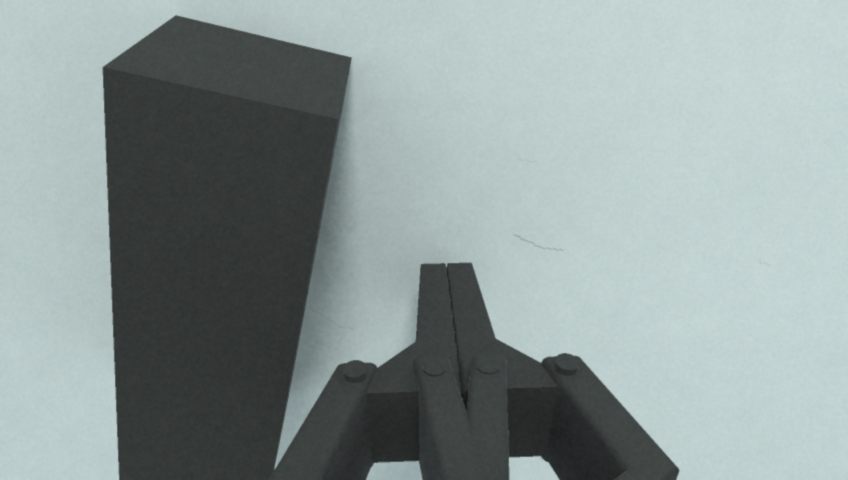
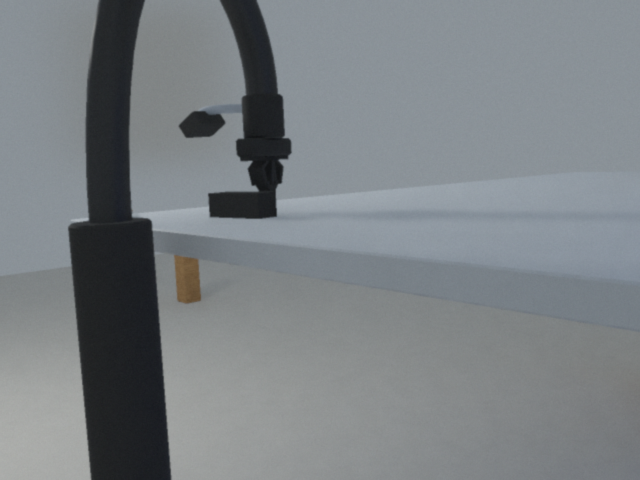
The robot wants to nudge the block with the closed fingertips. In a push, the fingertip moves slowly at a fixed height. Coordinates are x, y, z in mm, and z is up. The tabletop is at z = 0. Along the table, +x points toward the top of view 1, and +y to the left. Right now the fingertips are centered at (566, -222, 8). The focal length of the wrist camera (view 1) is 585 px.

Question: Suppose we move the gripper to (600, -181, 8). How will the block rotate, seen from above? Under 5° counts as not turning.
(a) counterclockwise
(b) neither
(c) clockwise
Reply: a
